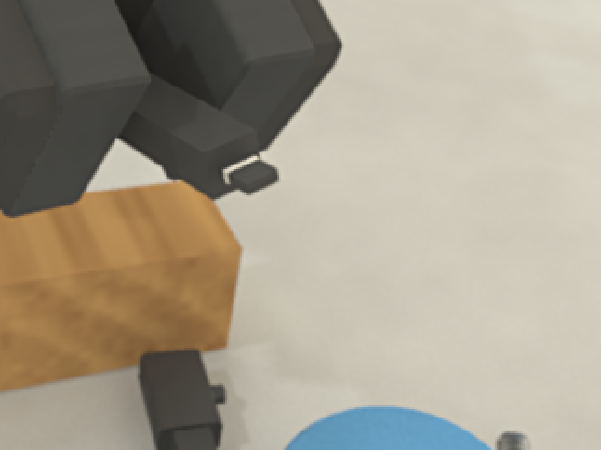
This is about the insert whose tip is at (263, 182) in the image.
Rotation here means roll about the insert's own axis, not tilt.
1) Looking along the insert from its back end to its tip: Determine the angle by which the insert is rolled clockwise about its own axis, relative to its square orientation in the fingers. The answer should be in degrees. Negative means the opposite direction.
12.3

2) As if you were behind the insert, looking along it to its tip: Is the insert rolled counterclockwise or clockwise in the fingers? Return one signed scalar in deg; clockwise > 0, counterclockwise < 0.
12.3

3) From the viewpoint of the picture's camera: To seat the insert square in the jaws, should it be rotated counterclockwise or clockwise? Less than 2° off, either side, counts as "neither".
Clockwise

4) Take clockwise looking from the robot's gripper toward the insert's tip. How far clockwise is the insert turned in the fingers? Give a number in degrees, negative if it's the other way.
12.3

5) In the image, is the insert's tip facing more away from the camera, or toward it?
Toward
